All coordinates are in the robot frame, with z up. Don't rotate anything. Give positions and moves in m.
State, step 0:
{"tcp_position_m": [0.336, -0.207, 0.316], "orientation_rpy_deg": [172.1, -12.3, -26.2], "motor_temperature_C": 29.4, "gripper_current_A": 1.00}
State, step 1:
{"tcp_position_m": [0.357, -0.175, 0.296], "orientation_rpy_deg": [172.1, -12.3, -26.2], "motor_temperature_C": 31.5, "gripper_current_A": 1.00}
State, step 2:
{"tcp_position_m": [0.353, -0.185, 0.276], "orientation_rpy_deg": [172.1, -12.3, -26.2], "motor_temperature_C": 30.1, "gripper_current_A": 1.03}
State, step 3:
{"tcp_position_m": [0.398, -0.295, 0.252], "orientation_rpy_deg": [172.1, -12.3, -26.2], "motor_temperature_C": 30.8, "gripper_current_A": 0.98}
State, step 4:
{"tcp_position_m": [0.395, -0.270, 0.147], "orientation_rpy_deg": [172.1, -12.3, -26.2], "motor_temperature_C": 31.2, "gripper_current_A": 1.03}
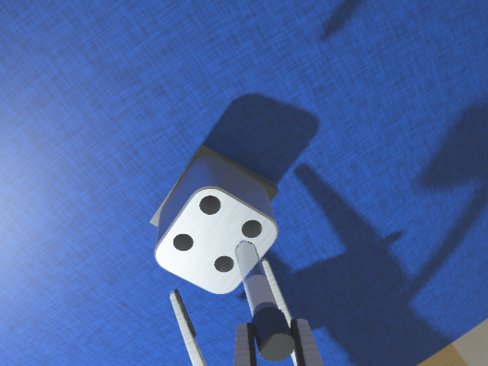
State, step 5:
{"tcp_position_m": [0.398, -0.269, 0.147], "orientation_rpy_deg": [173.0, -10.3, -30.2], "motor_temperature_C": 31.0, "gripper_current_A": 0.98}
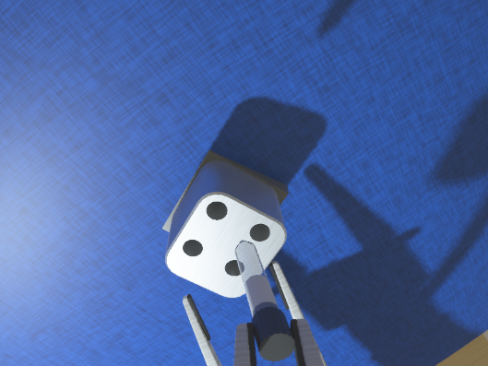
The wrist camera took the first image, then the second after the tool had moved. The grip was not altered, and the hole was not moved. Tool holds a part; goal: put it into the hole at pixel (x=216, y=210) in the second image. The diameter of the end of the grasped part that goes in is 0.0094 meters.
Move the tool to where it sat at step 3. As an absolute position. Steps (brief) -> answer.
Now at [0.398, -0.269, 0.147]
Move by [0.000, -0.026, 0.105]
x: 0.398 + 0.000 = 0.398
y: -0.269 - 0.026 = -0.295
z: 0.147 + 0.105 = 0.252
Answer: [0.398, -0.295, 0.252]
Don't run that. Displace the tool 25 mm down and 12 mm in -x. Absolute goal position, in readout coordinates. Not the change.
[0.386, -0.269, 0.122]
